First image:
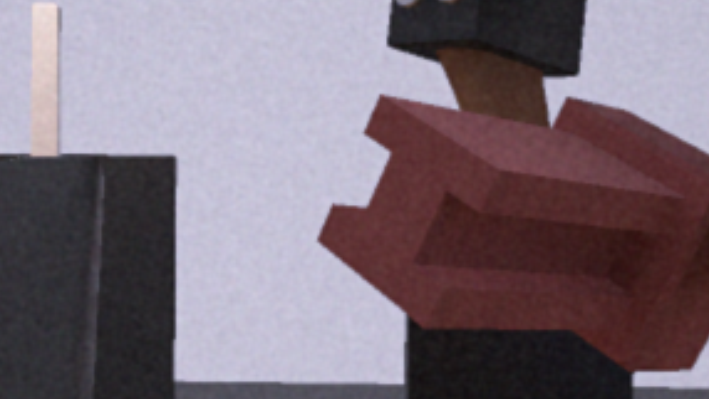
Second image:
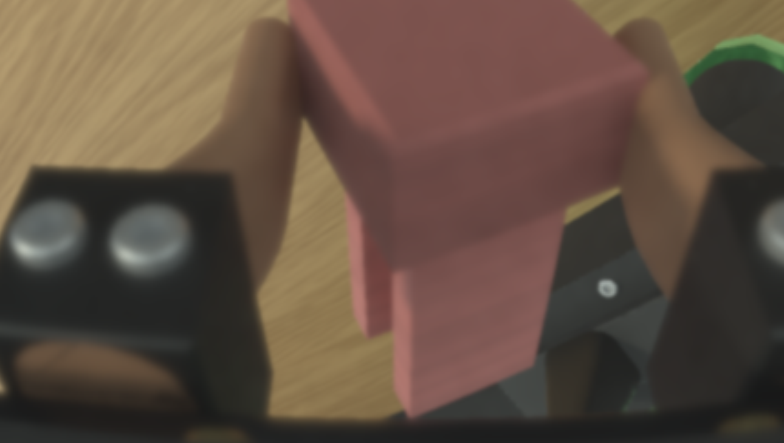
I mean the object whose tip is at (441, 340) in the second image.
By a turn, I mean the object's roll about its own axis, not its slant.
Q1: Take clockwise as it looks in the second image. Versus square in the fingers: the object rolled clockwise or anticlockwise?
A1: Anticlockwise
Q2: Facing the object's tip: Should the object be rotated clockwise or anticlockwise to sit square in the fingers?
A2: Anticlockwise
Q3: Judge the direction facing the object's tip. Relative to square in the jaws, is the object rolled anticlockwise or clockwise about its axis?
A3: Clockwise
